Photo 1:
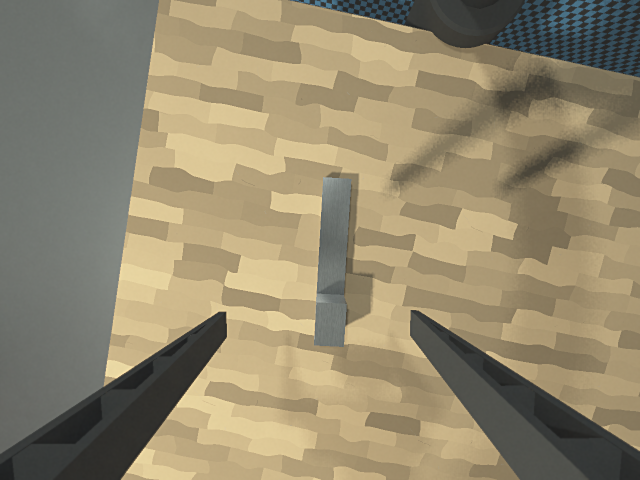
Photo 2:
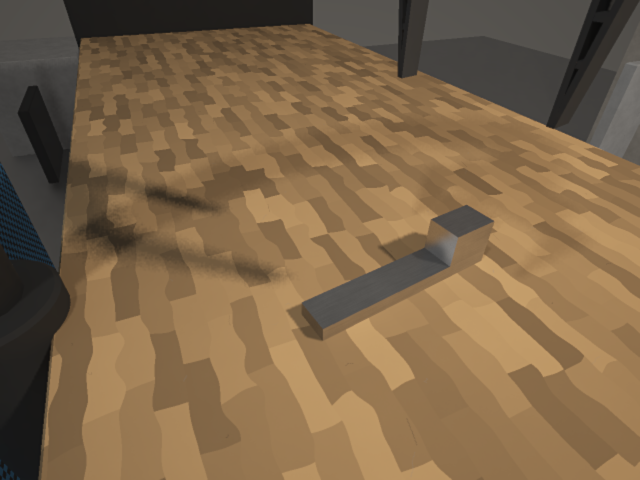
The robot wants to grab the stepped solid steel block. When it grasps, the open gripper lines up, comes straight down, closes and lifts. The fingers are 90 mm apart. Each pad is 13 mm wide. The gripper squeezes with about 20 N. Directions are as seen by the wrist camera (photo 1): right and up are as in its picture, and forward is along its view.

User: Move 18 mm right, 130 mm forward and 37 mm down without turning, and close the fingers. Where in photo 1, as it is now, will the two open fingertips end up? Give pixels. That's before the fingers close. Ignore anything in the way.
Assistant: (291, 319) and (383, 319)

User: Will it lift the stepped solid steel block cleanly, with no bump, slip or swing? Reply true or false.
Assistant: true

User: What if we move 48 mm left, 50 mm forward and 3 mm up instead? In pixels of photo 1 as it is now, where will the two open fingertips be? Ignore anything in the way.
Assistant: (182, 296) and (315, 295)

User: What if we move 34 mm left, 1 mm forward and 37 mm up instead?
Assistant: (159, 248) and (341, 247)

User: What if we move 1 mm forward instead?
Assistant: (227, 323) and (409, 322)

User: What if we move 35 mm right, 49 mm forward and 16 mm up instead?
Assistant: (303, 277) and (436, 276)

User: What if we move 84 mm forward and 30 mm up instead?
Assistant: (263, 254) and (374, 253)

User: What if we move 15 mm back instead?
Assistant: (214, 335) and (421, 333)

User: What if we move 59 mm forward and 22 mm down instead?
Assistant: (256, 328) and (381, 327)

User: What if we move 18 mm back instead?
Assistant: (211, 337) and (424, 336)
